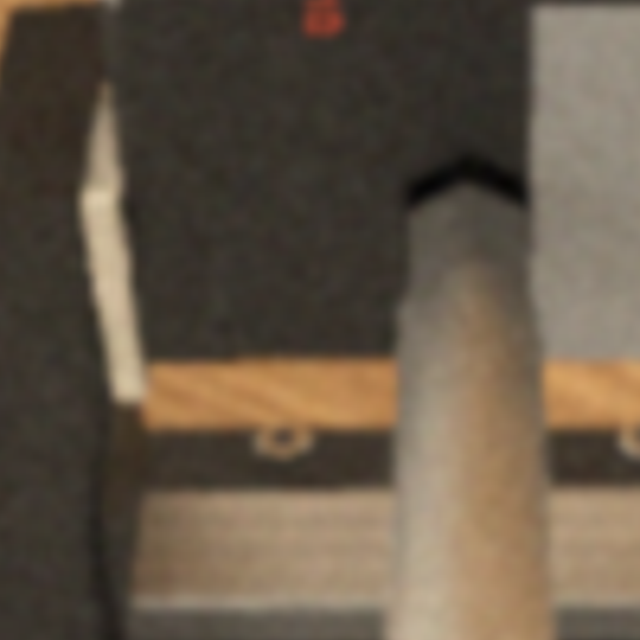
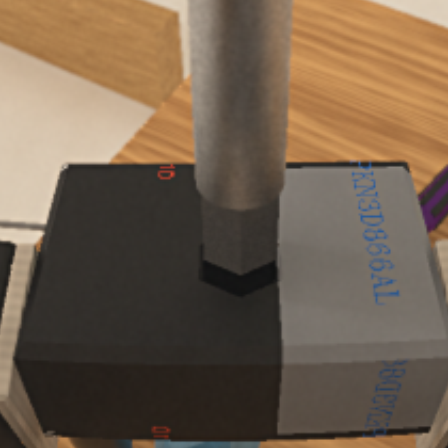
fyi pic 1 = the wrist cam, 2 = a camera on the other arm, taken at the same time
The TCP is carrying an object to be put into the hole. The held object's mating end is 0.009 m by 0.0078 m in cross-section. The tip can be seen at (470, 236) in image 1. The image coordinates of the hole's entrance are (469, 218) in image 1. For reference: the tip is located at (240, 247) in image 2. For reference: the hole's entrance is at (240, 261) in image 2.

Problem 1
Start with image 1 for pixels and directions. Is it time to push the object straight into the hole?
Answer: Yes. It's lined up and straight, so slide it straight in.
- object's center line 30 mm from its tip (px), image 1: (471, 528)
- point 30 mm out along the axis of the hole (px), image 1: (470, 502)
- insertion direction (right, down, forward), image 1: [0.01, -0.71, 0.70]
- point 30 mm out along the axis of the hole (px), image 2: (240, 23)
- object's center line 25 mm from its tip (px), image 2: (240, 50)
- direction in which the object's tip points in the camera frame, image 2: [0.01, 0.80, 0.60]
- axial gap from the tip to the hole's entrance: 2 mm
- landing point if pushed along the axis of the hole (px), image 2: (240, 261)
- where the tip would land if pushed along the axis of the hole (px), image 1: (469, 218)
